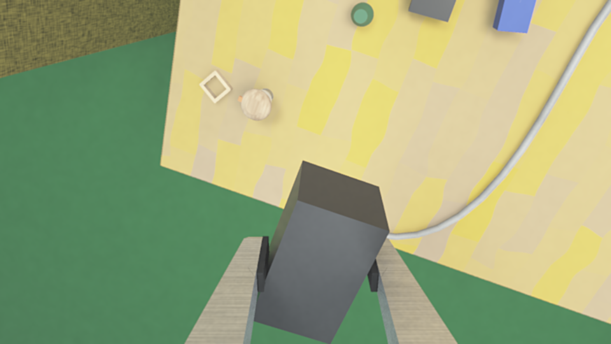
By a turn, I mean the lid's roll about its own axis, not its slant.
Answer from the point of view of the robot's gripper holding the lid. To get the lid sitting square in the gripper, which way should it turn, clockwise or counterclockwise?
counterclockwise
